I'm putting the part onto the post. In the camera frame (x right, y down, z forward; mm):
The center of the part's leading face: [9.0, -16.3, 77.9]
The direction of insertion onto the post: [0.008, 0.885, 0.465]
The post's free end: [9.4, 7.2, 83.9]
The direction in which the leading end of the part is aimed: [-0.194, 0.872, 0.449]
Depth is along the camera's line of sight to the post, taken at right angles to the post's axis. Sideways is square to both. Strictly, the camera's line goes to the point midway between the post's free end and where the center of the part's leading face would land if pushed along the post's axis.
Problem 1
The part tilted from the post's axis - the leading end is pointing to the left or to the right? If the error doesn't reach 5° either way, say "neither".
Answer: left
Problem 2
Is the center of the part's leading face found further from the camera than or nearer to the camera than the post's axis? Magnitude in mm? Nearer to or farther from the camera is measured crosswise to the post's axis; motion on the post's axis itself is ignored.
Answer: 5.5 mm further
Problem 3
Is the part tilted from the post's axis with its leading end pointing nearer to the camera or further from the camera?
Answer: nearer
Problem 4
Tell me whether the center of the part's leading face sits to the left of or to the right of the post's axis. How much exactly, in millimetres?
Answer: 0.9 mm left
